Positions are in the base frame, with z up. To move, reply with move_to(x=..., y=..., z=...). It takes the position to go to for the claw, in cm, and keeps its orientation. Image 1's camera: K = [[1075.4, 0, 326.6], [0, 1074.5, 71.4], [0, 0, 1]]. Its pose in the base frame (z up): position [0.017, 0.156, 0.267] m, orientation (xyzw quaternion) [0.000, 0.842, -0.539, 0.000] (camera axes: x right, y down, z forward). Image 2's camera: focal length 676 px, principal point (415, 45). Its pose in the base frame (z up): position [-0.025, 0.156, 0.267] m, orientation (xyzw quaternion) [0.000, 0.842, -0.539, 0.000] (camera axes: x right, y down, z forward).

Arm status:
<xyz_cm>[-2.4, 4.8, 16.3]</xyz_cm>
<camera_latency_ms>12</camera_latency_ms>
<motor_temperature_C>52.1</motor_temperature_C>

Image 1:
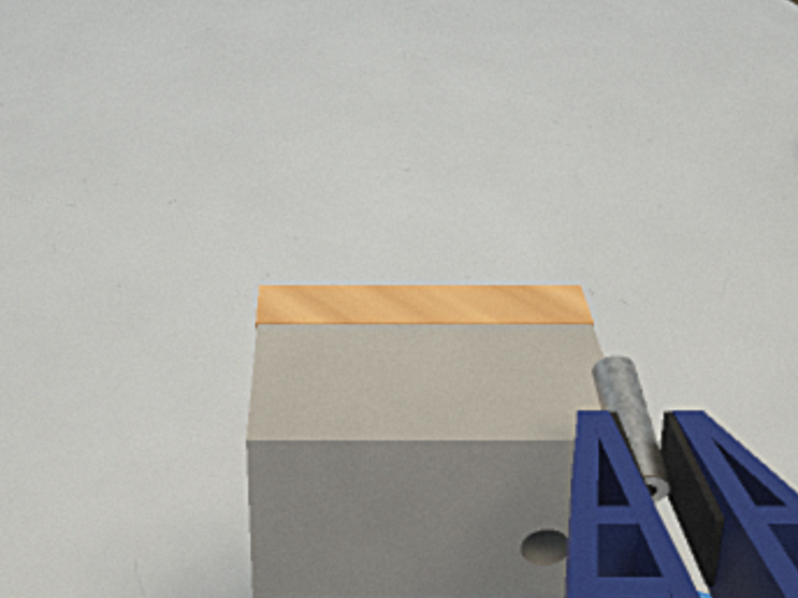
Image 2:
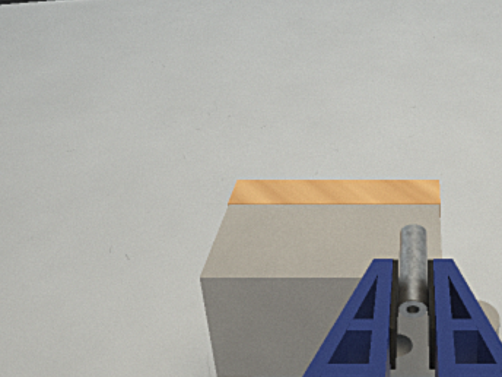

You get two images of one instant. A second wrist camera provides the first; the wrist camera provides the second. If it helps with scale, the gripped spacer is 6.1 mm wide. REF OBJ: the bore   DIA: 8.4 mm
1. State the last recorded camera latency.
12 ms
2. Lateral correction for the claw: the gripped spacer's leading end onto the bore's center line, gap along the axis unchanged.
move_to(x=-2.0, y=4.8, z=11.9)
